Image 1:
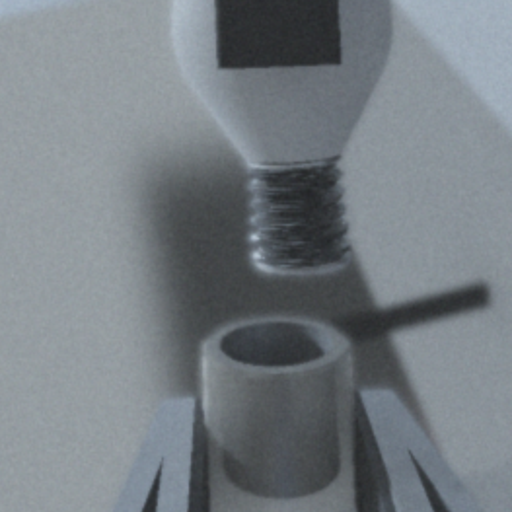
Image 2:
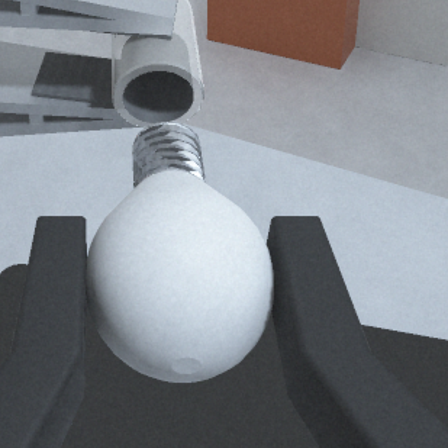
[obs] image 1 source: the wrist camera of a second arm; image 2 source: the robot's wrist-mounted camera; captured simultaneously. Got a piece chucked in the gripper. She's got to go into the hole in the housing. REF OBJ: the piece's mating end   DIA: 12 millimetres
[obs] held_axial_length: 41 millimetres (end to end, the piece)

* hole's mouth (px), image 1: (275, 342)
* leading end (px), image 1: (303, 262)
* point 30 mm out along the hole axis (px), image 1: (262, 69)
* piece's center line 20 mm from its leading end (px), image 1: (286, 86)
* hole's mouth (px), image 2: (158, 97)
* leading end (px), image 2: (165, 145)
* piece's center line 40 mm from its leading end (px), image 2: (185, 356)
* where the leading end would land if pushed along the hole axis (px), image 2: (163, 113)
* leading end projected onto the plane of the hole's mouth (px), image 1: (307, 337)

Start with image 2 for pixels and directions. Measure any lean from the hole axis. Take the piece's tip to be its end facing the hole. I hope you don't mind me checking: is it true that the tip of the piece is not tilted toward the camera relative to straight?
Yes

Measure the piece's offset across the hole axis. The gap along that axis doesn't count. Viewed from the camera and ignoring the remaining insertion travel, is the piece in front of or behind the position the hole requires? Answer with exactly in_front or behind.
behind

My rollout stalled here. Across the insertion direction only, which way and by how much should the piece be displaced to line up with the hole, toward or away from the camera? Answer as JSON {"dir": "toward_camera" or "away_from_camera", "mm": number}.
{"dir": "toward_camera", "mm": 3.8}

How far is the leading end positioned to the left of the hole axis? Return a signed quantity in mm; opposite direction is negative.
-0.7

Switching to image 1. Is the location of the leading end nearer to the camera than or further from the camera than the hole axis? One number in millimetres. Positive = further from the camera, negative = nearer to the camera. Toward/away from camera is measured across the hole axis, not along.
1.3

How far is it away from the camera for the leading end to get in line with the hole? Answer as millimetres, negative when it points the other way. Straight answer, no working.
-1.3
